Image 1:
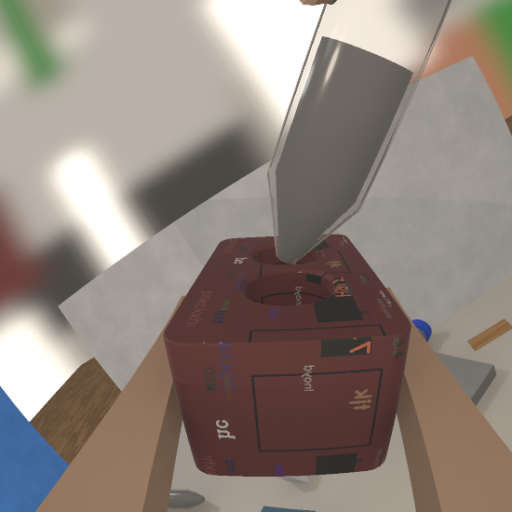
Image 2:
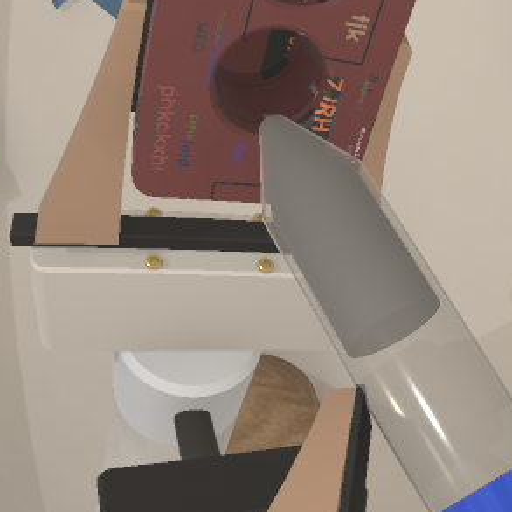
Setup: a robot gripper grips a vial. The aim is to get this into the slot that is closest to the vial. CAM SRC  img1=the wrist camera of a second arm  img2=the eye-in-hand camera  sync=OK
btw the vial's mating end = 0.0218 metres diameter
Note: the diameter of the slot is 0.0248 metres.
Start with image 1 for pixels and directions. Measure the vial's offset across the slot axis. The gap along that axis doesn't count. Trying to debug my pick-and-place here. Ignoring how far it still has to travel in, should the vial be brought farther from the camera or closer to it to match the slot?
Farther

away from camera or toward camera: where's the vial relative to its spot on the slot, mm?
toward camera, 5.1 mm

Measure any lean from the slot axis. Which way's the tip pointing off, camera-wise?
Away from the camera.

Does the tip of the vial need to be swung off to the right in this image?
Yes.
